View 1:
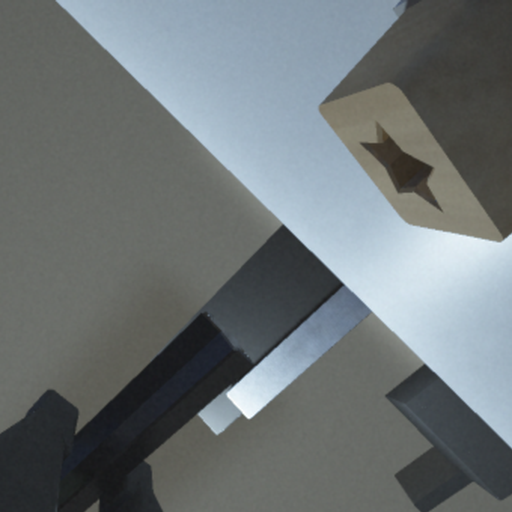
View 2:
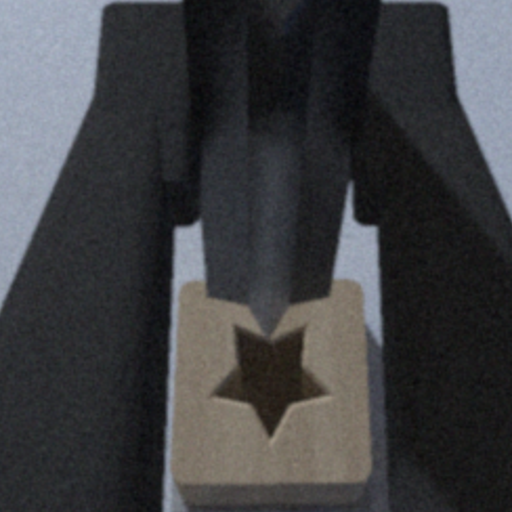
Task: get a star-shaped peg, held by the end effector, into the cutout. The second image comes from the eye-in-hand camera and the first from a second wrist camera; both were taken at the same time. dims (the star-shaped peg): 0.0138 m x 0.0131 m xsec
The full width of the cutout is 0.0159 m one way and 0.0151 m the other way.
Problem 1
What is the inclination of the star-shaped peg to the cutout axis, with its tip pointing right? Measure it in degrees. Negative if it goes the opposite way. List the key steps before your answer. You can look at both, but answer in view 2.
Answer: Tip at x=268, y=279
50 mm back along its center line: x=279, y=36
If it were straight, that would be at x=264, y=52
The difference has a component of 14.8 px right
At about 13.27 px/mm, that's 14.8 / 13.27 = 1.1 mm
Its back end leans asin(1.1 / 50) = 1° that way, so its tip points left
Final answer: -1
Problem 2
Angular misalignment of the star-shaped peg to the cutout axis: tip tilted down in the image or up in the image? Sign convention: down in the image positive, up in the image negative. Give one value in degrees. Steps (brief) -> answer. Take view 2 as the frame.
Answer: Tip at x=268, y=279
50 mm back along its center line: x=279, y=36
If it were straight, that would be at x=264, y=52
The difference has a component of 16.8 px up in the image
At about 11.32 px/mm, that's 16.8 / 11.32 = 1.5 mm
Its back end leans asin(1.5 / 50) = 2° that way, so its tip points down in the image
Final answer: 2
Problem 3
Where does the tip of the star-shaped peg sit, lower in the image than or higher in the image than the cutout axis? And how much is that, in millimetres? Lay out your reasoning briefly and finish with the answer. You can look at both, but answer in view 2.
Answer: Tip at x=268, y=279, cutout at x=271, y=376
Gap along the axis ≈ 34.9 mm
Pushed straight in, it lands at x=270, y=364
Its miss has a component of 12.1 px up in the image
Scale that way ≈ 7.26 px/mm
Offset = 12.1 / 7.26 = 1.7 mm
Final answer: 1.7 mm higher
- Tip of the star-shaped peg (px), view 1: x=227, y=334
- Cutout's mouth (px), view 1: x=401, y=168
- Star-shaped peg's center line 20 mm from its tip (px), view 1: x=148, y=406
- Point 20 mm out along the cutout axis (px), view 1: x=296, y=270
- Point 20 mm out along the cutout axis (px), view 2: x=270, y=333
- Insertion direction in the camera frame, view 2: [-0.02, 0.54, 0.84]
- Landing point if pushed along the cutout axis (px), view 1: x=396, y=169
